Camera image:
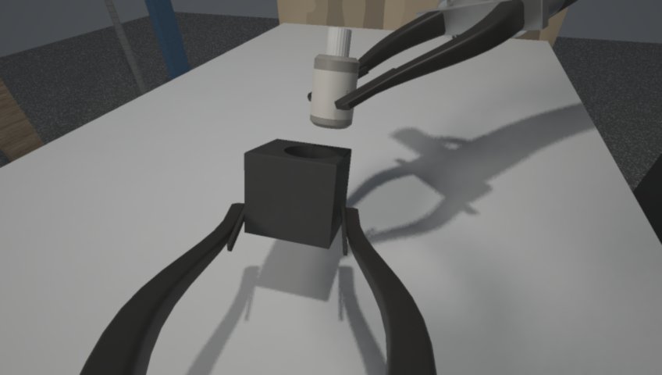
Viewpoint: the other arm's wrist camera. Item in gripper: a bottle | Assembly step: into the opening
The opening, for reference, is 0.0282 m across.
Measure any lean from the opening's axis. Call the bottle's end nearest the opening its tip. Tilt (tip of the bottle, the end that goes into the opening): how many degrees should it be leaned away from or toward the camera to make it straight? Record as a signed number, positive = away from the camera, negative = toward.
-2°
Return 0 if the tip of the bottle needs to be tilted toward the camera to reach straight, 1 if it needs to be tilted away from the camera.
0
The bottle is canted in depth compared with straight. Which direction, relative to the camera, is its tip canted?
Away from the camera
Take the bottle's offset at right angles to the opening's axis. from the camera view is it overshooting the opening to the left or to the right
to the right
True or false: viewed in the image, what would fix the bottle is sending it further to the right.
False
